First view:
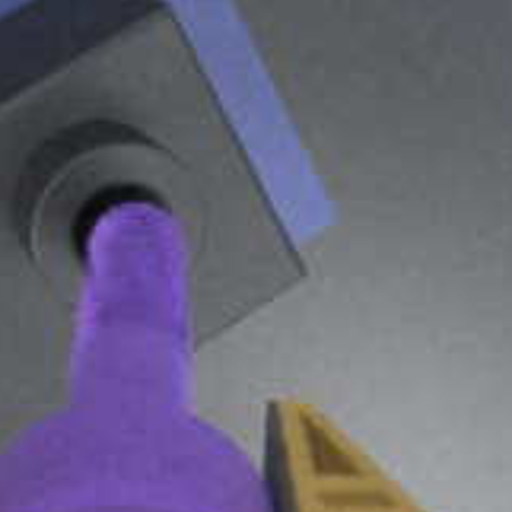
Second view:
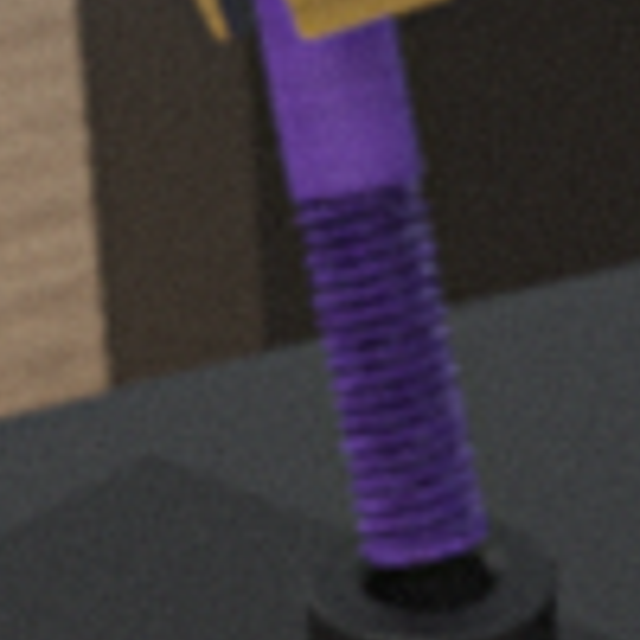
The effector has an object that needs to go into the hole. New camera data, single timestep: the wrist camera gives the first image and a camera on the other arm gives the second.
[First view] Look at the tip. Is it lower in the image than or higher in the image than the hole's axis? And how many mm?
1 mm lower

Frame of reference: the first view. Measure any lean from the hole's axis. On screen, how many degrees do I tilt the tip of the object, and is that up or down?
2.3°, down

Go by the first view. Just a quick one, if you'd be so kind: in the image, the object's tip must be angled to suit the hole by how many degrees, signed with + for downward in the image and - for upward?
+2.3°

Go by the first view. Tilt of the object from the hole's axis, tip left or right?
right

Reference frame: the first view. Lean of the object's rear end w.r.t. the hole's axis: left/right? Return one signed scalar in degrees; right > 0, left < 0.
-18.7
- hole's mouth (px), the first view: (122, 232)
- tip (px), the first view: (137, 245)
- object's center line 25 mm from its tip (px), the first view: (132, 337)
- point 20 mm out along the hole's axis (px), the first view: (174, 288)
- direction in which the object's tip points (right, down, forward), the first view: [0.01, -0.29, 0.96]
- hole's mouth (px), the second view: (430, 573)
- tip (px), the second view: (426, 544)
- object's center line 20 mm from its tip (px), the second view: (385, 332)
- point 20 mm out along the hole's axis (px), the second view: (423, 380)
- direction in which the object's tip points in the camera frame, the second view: [0.18, 0.98, 0.13]
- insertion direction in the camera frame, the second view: [0.02, 0.91, 0.40]
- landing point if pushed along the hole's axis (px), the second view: (427, 579)
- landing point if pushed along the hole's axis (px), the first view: (128, 236)
